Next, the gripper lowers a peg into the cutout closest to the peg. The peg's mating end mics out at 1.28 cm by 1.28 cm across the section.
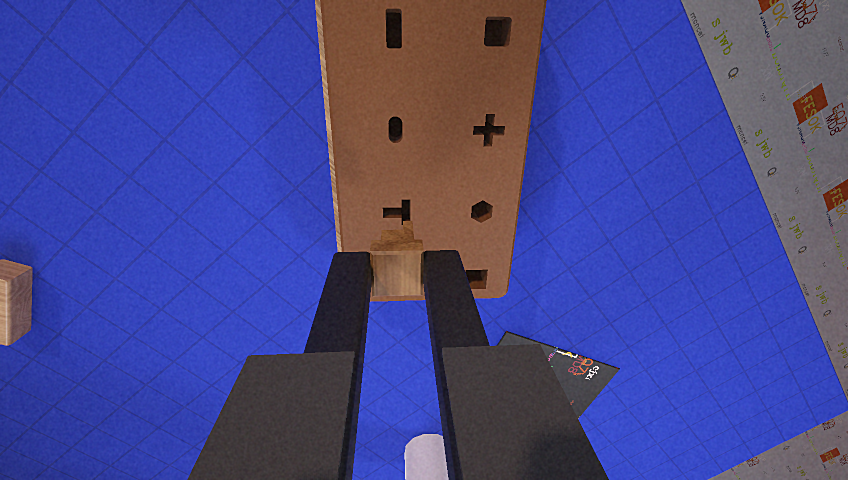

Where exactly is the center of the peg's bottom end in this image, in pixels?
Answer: (397, 235)
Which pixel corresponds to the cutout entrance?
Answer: (396, 212)
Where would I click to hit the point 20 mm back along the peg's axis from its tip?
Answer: (397, 257)
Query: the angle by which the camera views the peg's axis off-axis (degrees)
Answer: 24.9
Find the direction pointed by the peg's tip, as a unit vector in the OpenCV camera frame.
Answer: [-0.07, -0.42, 0.90]
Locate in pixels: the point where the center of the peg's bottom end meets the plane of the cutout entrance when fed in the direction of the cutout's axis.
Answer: (396, 212)
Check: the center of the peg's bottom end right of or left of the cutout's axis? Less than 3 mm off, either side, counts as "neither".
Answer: neither
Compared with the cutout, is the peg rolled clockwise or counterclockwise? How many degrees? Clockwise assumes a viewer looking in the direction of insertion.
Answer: 0.0°
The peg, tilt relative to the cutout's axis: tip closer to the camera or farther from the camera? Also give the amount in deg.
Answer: 0.2° farther
